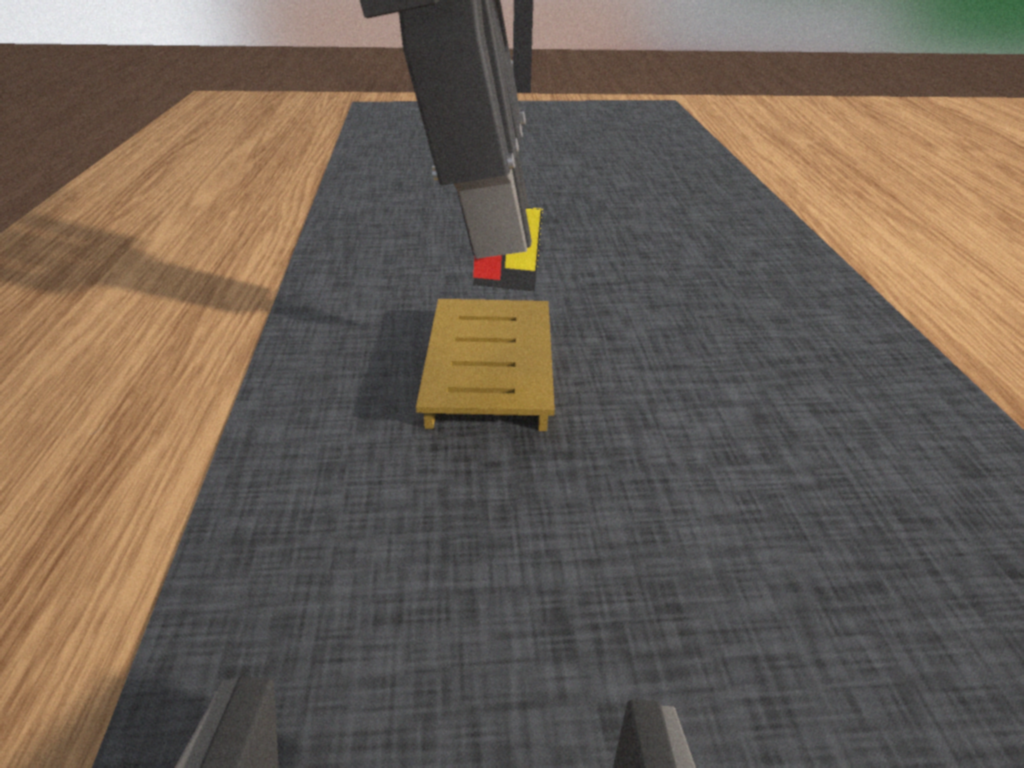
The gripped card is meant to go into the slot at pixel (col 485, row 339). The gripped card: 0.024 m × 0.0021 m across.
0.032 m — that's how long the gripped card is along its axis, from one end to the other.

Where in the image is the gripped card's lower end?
[504, 287]
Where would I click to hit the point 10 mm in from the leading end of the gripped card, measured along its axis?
[505, 263]
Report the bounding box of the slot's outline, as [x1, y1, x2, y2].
[454, 337, 516, 342]
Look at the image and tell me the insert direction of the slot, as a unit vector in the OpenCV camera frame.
[-0.02, 0.81, 0.58]
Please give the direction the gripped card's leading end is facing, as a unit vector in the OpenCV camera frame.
[-0.07, 0.85, 0.51]
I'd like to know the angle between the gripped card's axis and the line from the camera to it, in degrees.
66.4°
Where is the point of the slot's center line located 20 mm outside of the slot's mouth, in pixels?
[484, 296]
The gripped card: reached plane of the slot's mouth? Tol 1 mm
no
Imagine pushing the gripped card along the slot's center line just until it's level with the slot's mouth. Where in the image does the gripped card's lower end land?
[503, 341]
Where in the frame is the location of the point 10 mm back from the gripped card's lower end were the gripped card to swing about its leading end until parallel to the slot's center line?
[504, 264]
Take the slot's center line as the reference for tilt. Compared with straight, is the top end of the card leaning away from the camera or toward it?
Away
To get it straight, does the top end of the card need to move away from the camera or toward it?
Toward
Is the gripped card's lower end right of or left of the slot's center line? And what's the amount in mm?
right, 7 mm
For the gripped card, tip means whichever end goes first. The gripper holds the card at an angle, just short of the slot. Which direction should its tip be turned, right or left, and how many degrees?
Right, 3.2 degrees
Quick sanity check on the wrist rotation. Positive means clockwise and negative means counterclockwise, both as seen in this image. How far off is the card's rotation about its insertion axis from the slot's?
4.4°
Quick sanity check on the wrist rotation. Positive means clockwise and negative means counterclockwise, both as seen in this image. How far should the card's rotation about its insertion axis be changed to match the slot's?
-4.4°
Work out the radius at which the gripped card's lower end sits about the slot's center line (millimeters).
8 mm
